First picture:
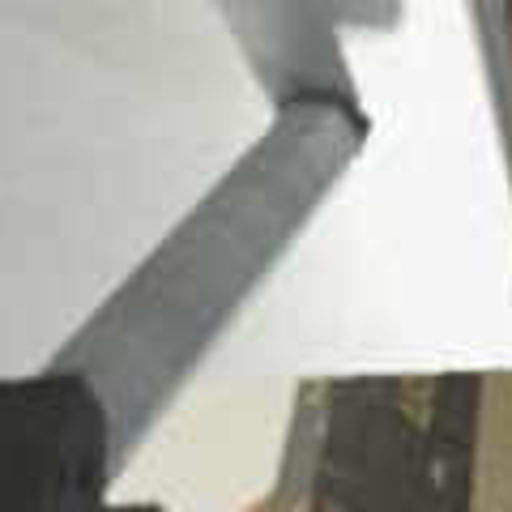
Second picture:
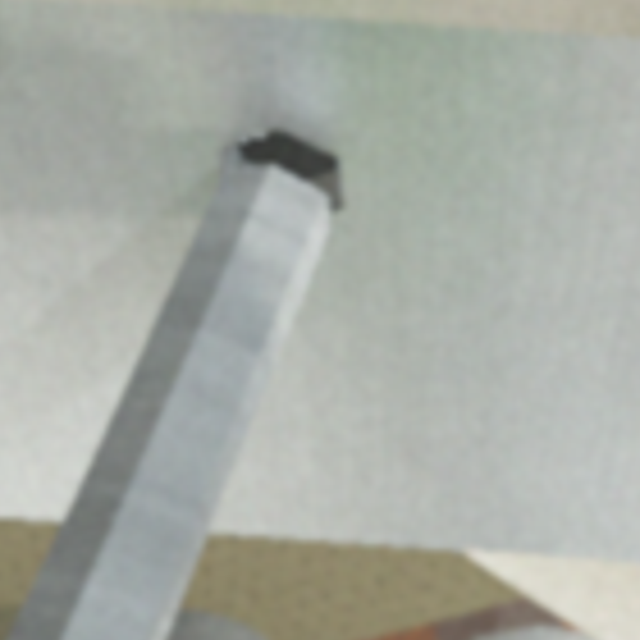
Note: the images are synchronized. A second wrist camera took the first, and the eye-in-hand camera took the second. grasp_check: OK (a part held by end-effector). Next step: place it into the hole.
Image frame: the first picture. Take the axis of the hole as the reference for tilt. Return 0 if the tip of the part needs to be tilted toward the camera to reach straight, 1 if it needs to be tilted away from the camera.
0
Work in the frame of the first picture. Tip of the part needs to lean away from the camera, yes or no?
No
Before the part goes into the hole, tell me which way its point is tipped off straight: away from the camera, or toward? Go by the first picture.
Away
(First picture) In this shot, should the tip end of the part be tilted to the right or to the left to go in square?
It should be tilted to the left.
